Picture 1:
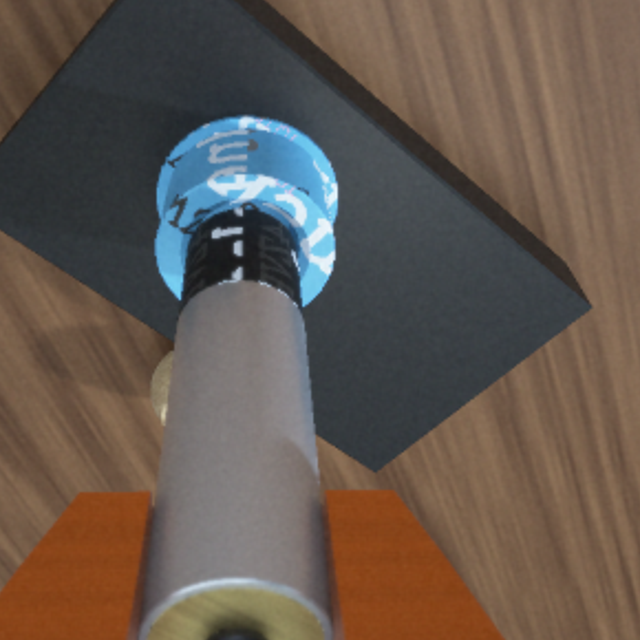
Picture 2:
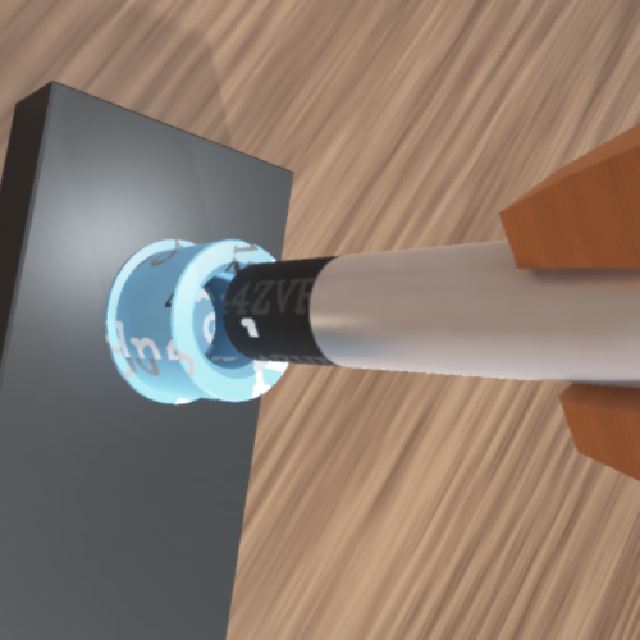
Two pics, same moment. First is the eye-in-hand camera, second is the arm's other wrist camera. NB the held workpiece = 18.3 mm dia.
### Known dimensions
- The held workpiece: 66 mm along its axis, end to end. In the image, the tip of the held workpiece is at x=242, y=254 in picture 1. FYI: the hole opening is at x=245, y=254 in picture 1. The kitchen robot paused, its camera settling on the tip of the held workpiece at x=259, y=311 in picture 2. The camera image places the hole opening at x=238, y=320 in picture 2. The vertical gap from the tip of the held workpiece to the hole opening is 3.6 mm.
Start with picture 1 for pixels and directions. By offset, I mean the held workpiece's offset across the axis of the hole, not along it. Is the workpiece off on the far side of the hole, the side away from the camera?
No

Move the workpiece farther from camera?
Yes
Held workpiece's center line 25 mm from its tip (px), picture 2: x=377, y=310
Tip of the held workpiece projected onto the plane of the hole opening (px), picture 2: x=245, y=312
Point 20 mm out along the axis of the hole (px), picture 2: x=323, y=318
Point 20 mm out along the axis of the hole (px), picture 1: x=242, y=329
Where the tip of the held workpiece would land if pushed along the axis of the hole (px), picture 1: x=242, y=243

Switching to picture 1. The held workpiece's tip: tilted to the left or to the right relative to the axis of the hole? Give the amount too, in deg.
1 degree left
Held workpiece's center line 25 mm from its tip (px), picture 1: x=240, y=356

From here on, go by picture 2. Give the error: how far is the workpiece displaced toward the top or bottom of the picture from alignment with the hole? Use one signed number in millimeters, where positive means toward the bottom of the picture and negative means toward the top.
-1.5 mm

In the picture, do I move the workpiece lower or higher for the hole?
Move it lower in the picture.
